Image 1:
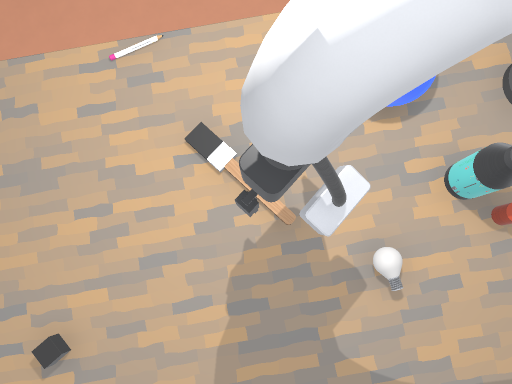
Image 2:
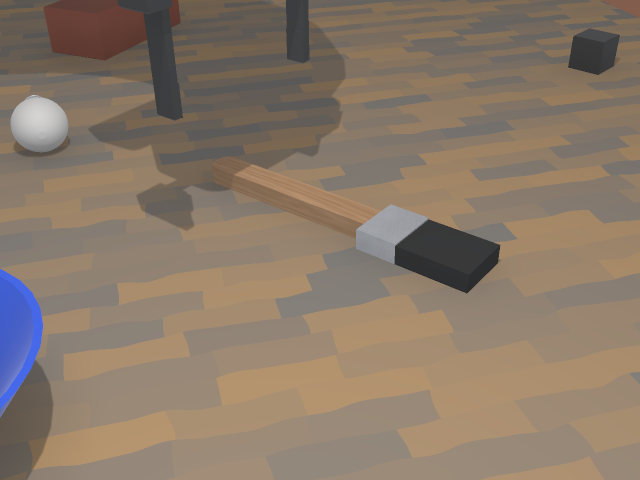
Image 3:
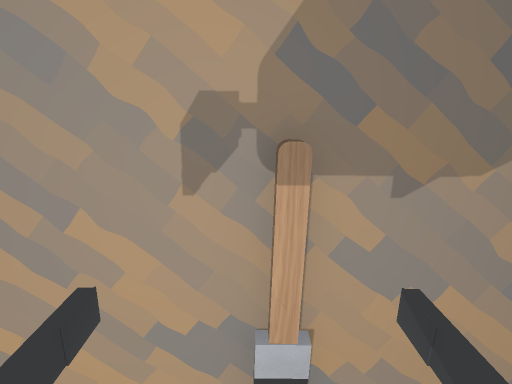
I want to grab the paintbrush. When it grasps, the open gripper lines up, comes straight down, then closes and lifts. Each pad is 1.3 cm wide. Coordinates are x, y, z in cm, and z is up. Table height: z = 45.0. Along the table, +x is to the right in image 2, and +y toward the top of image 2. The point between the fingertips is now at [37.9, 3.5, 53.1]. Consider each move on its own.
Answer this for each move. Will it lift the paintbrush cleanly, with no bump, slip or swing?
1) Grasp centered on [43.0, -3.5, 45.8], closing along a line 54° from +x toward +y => No
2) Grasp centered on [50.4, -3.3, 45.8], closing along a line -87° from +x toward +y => No
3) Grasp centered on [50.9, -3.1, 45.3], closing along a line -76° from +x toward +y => No
